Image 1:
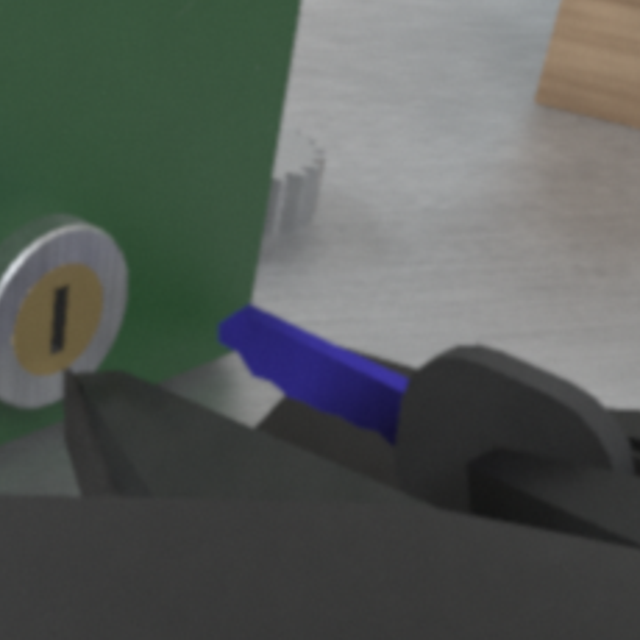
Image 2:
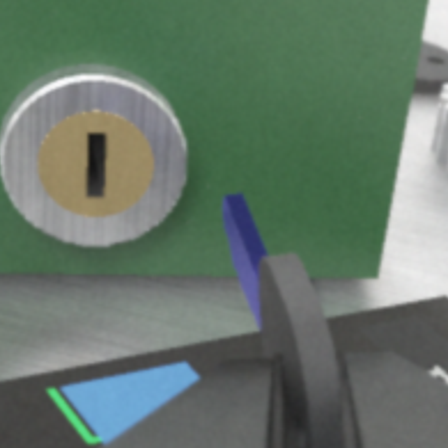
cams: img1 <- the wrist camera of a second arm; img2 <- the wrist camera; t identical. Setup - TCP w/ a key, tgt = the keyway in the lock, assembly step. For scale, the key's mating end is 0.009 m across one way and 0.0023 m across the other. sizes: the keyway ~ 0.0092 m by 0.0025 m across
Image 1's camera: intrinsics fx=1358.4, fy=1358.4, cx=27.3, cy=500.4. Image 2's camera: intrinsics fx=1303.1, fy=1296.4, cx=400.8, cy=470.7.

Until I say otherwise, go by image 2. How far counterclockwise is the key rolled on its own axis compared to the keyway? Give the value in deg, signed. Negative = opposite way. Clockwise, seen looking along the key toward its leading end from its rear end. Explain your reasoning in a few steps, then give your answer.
Across its leading end, its midline runs from (223, 217) to (240, 214)
Matched to the keyway, that would run from (223, 215) to (240, 216)
So it's rolled about 10° counterclockwise
=> 10

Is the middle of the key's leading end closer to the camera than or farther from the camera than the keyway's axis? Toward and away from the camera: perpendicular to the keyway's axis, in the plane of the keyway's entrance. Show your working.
Image 2: leading end at (231, 215), keyway at (96, 165)
Image 1: leading end at (225, 329), keyway at (59, 320)
Let g be the gap along the axis, d the offset away from image 2's camera, and s the offset to the right in image 2
s ≈ 14.6 mm
In image 2 it looks 9.2 mm out along the axis: 0.42 g + 0.9 d - 0.09 s = 9.2
In image 1 it looks 18.6 mm out along the axis: 0.76 g + 0.53 d + 0.37 s = 18.6
Solving: g = 13.7 mm, d = 5.3 mm
=> farther
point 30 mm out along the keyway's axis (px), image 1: (240, 421)
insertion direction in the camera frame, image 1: [-0.65, -0.45, 0.61]
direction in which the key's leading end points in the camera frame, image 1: [-0.65, -0.45, 0.61]
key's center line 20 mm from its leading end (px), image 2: (262, 293)
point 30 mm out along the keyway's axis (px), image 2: (123, 277)
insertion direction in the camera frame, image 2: [-0.28, -0.60, 0.75]
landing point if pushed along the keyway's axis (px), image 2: (213, 170)
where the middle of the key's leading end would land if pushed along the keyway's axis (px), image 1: (147, 289)

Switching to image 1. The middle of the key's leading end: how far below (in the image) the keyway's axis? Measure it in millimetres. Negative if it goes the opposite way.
-8.6

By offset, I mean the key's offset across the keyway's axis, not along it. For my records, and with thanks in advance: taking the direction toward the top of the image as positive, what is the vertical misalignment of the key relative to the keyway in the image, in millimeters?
+8.6 mm

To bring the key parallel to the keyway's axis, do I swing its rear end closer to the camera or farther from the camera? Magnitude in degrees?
0 deg
